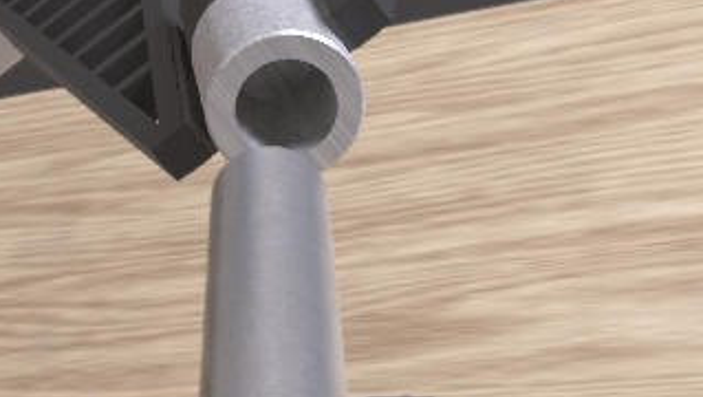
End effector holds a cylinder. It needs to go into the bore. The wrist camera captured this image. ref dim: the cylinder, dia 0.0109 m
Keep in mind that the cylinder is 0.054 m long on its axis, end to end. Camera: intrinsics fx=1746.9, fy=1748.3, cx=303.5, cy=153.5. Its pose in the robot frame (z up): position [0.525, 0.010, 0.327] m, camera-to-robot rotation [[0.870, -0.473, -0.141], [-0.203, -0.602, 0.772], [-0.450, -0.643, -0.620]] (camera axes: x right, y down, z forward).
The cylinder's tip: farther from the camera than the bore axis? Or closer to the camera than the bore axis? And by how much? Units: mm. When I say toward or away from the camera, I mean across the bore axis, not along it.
closer, 3 mm
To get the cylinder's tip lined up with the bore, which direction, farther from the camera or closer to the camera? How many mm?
farther, 3 mm
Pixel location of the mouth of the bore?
[286, 108]
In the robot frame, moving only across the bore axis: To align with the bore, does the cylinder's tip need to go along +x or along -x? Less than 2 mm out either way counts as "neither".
+x
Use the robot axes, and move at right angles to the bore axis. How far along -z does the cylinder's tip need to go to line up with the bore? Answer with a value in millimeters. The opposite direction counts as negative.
+3
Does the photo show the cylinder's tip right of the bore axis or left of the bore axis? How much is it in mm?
left, 5 mm
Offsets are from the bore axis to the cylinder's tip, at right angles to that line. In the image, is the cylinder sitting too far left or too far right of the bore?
Left
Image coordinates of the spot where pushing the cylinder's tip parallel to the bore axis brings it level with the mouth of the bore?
[239, 100]
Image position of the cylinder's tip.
[269, 200]
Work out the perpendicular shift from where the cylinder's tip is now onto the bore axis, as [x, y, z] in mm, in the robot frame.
[3.9, -0.7, -3.5]
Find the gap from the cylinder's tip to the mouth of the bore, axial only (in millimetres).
27 mm
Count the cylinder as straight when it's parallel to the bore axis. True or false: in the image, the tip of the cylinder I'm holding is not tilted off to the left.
True
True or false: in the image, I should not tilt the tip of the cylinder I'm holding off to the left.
False
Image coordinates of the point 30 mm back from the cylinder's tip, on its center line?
[272, 356]
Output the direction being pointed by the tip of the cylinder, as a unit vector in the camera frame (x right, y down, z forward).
[-0.03, -0.37, 0.93]
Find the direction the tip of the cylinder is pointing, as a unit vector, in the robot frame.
[0.02, 0.95, -0.33]
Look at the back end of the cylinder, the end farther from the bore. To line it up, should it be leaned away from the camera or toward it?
Away
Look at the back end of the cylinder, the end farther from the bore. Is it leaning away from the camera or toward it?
Toward it
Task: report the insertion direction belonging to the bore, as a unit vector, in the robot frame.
[-0.07, 0.96, -0.27]
